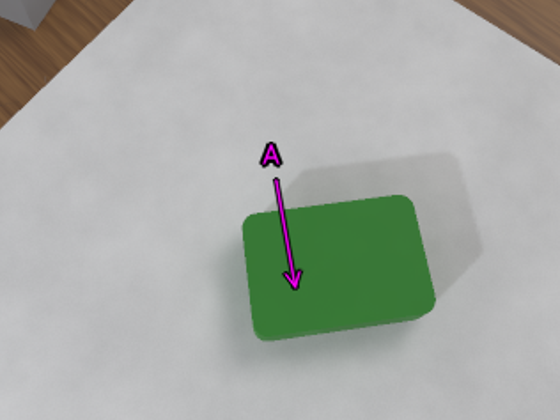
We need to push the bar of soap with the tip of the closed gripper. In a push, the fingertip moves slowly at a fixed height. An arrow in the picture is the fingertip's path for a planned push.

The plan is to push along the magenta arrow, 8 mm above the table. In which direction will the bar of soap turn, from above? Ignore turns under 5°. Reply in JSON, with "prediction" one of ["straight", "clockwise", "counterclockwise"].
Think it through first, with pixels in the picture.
The push goes from [276, 179] to [295, 286].
In the picture, it goes mostly down.
The center of mass is at [334, 266].
The push's line passes left of the center of mass.
Pushing down, left of the center of mass, turns it counterclockwise.
Answer: {"prediction": "counterclockwise"}
